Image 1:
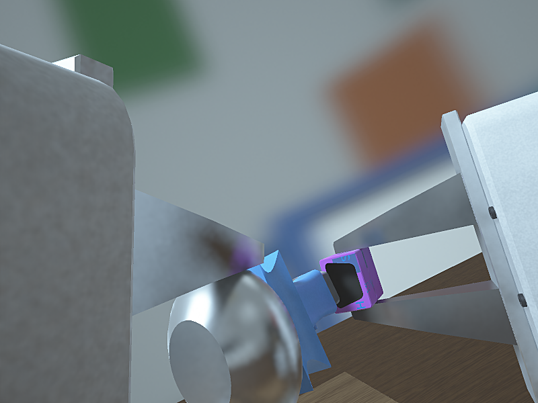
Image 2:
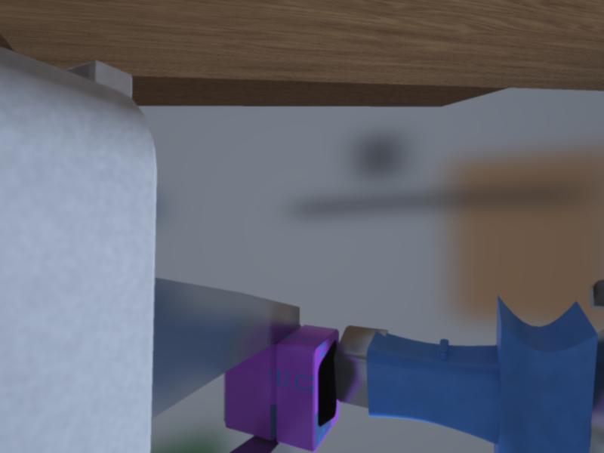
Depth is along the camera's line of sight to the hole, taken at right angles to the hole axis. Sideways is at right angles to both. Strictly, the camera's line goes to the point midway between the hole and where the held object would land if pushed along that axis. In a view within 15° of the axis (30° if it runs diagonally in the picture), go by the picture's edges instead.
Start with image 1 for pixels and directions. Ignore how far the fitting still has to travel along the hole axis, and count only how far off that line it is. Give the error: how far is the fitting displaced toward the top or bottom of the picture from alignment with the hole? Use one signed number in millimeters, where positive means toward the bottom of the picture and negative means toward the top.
+4.8 mm
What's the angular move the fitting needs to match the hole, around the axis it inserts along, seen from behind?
10 degrees clockwise
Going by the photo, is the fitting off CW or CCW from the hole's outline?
It's off 10° CCW.
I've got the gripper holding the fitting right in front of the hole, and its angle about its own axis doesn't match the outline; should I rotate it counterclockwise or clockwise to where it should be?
Rotate it 10° clockwise.
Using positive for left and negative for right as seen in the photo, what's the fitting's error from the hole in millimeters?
+11.2 mm
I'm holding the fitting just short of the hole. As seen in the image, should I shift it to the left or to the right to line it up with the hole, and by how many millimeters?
To the right, 11.2 mm
